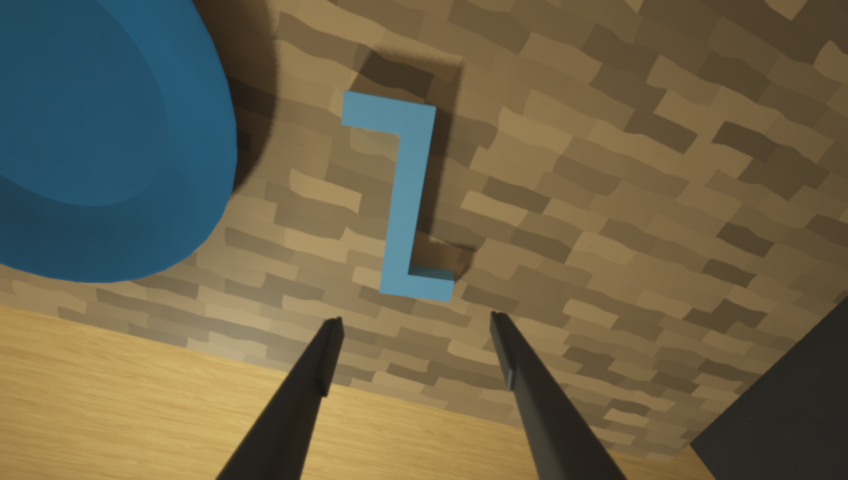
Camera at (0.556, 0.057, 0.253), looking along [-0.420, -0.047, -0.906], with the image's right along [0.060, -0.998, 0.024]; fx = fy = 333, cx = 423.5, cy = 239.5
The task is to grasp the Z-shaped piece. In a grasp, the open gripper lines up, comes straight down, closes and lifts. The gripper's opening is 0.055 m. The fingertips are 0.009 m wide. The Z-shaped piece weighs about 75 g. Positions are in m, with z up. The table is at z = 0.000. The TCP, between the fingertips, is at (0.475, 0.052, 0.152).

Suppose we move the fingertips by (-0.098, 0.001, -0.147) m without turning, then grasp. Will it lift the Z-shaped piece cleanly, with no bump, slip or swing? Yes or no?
No

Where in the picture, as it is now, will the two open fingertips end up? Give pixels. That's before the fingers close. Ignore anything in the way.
(379, 305) and (440, 303)

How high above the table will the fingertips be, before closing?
0.006 m

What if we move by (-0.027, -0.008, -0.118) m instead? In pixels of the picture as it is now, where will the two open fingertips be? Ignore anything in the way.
(387, 250) and (462, 247)

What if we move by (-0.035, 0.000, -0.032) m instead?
(358, 340) and (467, 336)

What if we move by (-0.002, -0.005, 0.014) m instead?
(350, 357) and (511, 351)

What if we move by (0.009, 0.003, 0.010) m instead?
(327, 323) and (490, 318)

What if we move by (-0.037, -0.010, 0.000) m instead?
(371, 395) and (501, 390)

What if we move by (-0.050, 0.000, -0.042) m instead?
(362, 347) and (461, 343)

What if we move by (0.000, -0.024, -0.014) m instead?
(408, 306) and (540, 301)

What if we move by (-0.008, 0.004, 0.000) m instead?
(335, 342) and (477, 337)
